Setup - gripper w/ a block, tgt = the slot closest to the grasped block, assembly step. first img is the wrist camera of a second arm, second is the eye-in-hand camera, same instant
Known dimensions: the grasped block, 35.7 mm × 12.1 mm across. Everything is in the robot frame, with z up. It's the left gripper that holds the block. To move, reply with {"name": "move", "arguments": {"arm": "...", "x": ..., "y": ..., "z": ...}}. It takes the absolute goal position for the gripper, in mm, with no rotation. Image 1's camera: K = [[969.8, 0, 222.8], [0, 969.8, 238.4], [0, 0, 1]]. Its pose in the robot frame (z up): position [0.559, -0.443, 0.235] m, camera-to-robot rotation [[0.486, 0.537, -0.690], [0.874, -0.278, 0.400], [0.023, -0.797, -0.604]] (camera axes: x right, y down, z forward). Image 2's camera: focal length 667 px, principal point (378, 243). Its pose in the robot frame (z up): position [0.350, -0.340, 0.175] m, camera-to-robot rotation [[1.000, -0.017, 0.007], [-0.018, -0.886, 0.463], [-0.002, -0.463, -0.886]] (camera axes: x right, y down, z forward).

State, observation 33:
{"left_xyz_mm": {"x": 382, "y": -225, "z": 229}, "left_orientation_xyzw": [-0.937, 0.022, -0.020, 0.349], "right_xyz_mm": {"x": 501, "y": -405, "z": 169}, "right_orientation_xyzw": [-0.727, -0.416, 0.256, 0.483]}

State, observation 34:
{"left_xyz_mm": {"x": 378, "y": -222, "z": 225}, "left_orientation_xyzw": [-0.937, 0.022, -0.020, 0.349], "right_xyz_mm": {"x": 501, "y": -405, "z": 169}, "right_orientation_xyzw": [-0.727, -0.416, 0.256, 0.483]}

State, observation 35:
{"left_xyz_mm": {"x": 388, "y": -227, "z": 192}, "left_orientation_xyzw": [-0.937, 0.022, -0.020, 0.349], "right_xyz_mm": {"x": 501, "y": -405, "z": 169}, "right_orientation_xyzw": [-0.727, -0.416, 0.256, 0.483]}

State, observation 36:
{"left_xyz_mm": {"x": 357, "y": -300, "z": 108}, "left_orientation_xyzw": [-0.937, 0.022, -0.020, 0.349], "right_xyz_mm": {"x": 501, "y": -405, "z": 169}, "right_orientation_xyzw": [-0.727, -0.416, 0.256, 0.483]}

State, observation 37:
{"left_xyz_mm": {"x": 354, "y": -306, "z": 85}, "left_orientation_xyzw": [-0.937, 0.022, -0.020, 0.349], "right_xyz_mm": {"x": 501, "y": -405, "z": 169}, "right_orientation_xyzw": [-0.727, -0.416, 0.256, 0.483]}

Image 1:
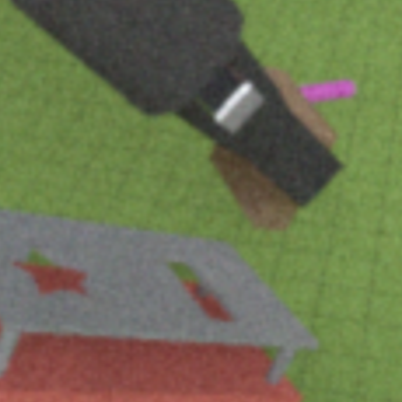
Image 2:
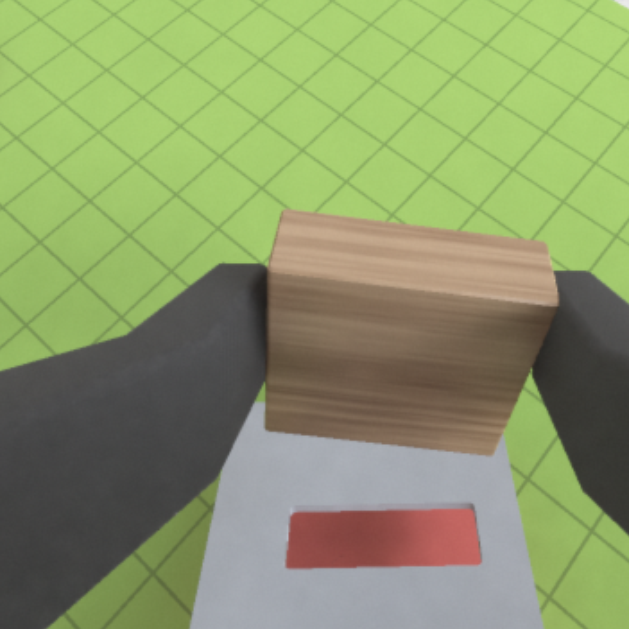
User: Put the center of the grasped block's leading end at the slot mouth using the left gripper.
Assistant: {"name": "move", "arguments": {"arm": "left", "x": 354, "y": -322, "z": 54}}
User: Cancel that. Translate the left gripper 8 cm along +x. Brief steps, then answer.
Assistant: Now at {"x": 354, "y": -306, "z": 85}
Move by {"x": 80, "y": 0, "z": 0}
x: 354 + 80 = 434
y: -306 + 0 = -306
z: 85 + 0 = 85
Answer: {"name": "move", "arguments": {"arm": "left", "x": 434, "y": -306, "z": 85}}
